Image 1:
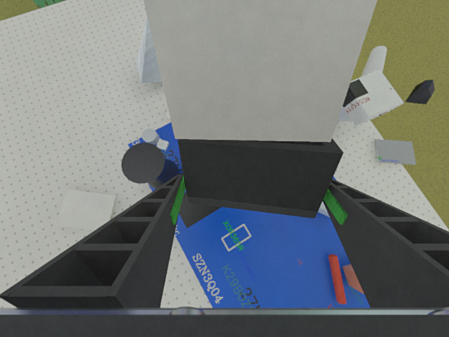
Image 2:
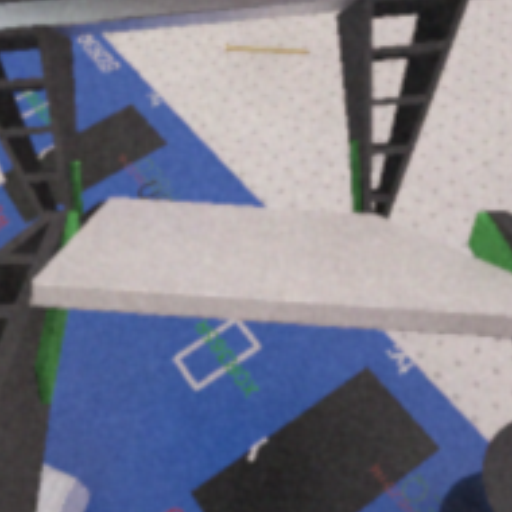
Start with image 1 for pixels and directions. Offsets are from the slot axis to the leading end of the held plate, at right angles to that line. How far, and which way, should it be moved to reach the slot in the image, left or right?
2.6 mm right
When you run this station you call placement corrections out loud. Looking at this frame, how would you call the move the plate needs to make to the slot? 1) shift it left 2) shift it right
2
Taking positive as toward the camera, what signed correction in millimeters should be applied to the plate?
-12.2 mm
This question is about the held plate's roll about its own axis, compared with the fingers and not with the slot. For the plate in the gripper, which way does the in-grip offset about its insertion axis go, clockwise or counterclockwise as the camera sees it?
clockwise
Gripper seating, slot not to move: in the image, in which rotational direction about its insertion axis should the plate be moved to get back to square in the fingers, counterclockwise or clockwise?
Counterclockwise
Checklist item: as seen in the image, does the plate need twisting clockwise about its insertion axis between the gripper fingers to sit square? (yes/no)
No
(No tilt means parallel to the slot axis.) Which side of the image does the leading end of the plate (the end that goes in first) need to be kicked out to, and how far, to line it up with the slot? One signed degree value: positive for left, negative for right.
2.5°
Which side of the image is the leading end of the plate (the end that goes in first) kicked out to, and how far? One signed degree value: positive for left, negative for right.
-2.5°
